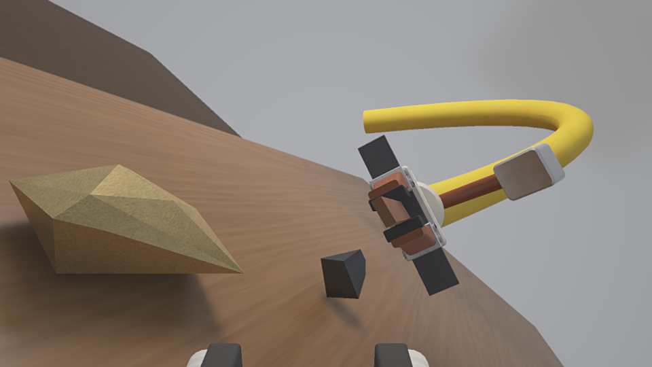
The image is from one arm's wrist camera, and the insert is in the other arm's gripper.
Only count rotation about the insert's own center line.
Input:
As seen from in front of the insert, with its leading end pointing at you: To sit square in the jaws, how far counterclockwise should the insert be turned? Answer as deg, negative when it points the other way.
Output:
-4.8
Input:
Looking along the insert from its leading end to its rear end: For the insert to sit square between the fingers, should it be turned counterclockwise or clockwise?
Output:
clockwise
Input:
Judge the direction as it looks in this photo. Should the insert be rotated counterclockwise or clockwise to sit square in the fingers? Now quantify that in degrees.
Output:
4.8 deg clockwise
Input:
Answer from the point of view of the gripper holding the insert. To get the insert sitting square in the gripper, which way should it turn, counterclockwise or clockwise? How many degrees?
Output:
4.8 deg counterclockwise
